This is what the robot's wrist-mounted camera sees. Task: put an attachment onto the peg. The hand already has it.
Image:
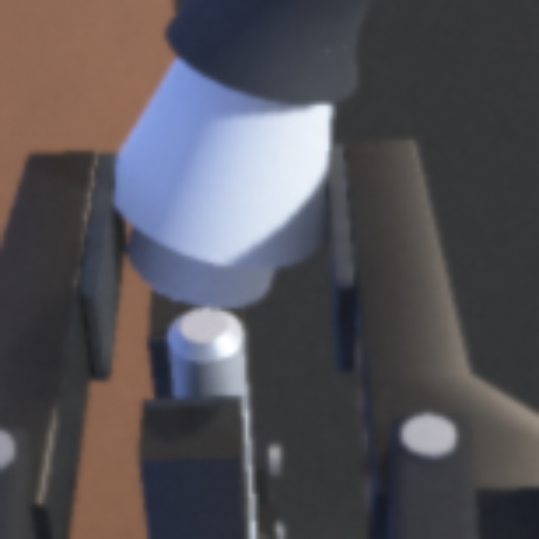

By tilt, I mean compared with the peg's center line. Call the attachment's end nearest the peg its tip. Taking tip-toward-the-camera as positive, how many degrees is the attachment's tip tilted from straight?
7.9 degrees

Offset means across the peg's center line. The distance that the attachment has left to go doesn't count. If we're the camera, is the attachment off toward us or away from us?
toward us

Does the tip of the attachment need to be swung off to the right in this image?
Yes.

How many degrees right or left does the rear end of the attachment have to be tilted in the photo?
18.5° left.
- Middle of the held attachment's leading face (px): [197, 264]
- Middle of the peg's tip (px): [204, 325]
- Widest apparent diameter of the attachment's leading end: 148 px
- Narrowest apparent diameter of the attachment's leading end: 79 px
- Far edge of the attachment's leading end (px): [191, 224]
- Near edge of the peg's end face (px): [206, 342]
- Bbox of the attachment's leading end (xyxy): [125, 223, 268, 309]
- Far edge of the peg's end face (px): [203, 308]
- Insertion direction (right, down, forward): [0.03, 0.80, 0.60]
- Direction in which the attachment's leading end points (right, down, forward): [-0.28, 0.86, 0.44]
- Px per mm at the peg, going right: 8.1
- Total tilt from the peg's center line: 20.1°
